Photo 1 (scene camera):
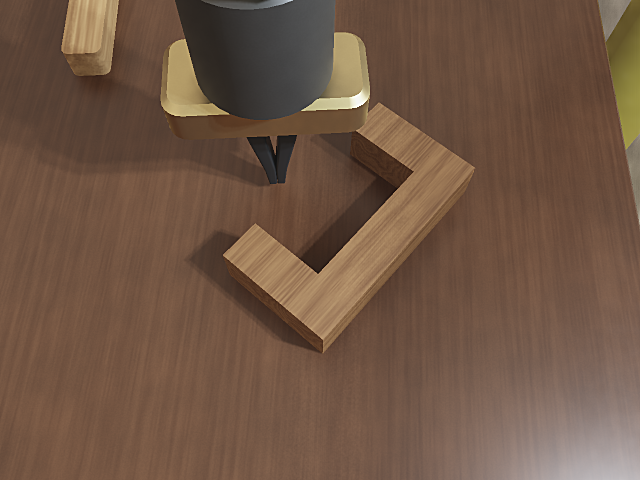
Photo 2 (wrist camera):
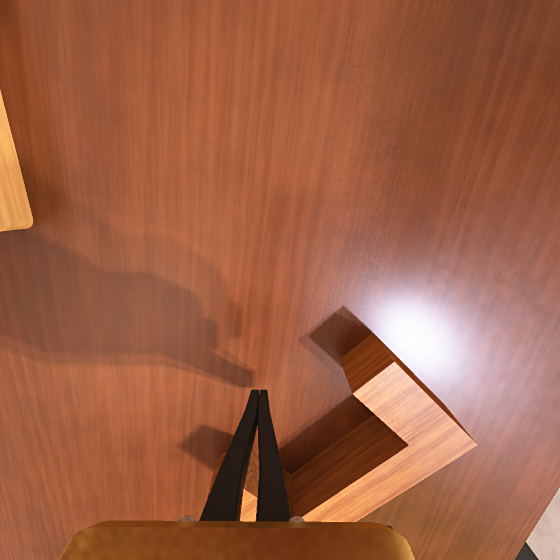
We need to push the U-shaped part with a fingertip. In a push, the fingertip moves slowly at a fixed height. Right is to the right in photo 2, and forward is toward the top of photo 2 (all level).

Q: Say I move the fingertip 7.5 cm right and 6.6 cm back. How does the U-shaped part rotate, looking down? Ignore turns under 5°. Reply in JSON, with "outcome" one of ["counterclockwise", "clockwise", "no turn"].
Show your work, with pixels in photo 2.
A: The push goes from (259, 398) to (373, 478).
In photo 2, it goes mostly right.
The center of mass is at (340, 460). Projected to the push's height, it's at (338, 454).
The push's line passes through the center of mass.
Pushing right, through the center of mass, slides it with almost no turn.
Answer: {"outcome": "no turn"}

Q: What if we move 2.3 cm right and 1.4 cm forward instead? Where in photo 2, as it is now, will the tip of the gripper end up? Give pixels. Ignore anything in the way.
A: (299, 377)

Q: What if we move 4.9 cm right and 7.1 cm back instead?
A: (334, 484)
